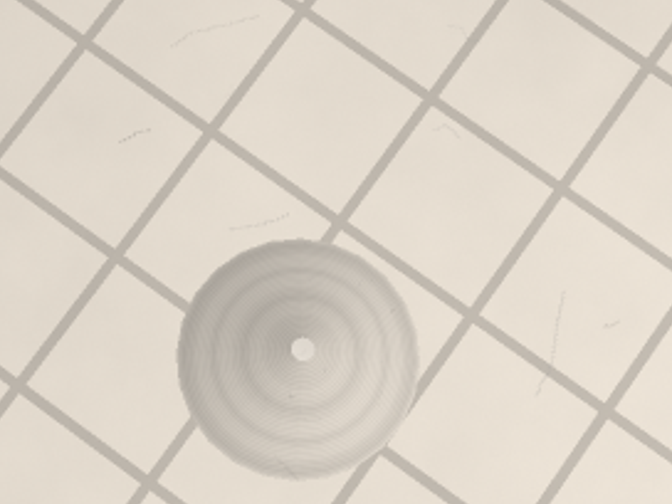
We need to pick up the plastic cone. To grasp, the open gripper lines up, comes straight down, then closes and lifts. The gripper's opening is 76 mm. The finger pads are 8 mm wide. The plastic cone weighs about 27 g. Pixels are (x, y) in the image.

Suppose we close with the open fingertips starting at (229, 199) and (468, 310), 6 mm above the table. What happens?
The fingers miss it, and close on air.
